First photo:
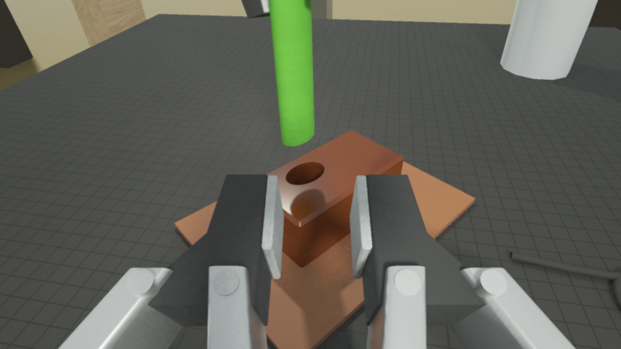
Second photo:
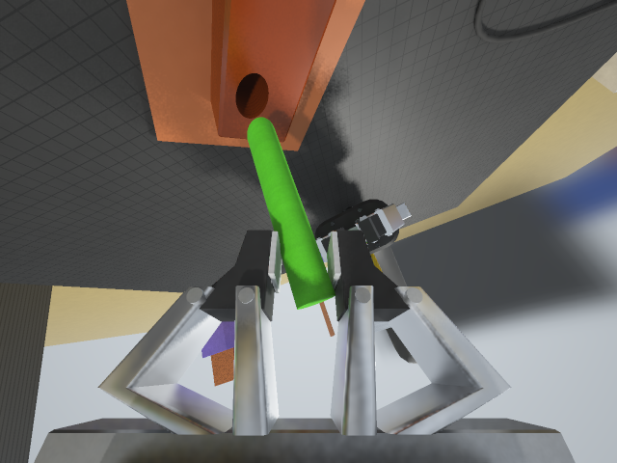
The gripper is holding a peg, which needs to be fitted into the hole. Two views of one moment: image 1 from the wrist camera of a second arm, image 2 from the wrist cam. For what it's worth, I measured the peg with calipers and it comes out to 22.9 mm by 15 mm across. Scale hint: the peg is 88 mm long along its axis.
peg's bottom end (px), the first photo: [298, 135]
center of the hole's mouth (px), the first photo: [305, 173]
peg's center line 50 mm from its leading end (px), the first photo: [292, 41]
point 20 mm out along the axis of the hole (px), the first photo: [304, 144]
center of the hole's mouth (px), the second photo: [252, 97]
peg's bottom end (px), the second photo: [261, 136]
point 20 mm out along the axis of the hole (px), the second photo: [260, 122]
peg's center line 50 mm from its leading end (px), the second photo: [288, 217]
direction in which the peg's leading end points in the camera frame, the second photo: [-0.31, -0.87, 0.38]
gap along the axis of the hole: 27.2 mm
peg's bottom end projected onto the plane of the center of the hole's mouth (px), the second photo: [250, 103]
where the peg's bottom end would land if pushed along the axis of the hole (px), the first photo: [300, 175]
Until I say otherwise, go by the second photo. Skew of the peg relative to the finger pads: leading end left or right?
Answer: left
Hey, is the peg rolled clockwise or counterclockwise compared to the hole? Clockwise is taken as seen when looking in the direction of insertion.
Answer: counterclockwise
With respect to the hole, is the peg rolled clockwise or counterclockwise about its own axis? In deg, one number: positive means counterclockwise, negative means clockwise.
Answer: 17
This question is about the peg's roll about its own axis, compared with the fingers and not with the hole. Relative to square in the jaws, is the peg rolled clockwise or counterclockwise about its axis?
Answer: clockwise
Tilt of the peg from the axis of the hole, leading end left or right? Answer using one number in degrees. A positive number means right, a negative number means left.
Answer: 0
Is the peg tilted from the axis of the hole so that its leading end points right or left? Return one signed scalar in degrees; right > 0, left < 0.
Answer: 0
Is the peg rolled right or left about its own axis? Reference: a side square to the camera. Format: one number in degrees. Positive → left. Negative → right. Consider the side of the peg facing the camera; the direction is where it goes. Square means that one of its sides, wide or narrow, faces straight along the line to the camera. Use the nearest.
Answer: -10
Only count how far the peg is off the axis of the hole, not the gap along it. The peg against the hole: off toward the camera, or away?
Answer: away
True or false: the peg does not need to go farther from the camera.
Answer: True
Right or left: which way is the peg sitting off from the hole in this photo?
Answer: left
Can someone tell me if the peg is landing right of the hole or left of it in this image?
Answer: It's landing left of it.
